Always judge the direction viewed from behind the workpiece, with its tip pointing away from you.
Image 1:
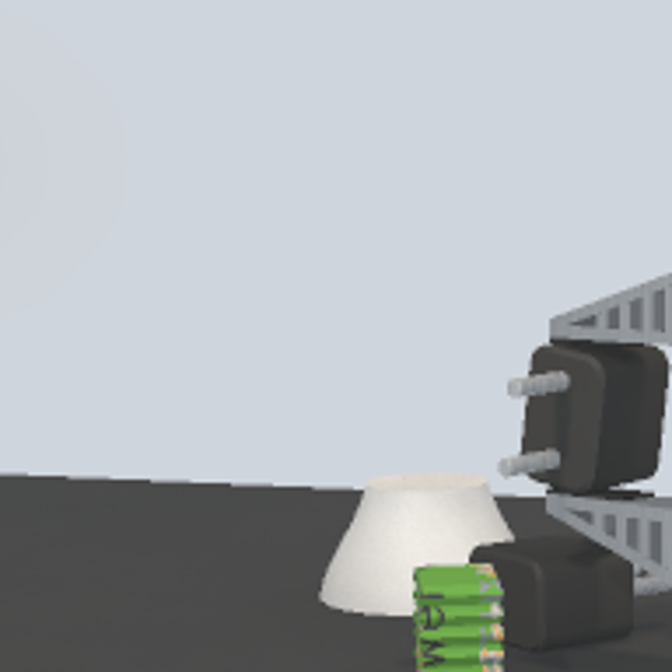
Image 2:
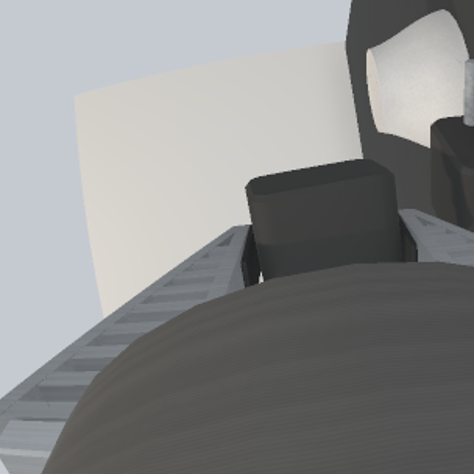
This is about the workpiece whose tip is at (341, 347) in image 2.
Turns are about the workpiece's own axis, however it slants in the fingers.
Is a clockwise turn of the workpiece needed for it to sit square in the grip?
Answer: yes
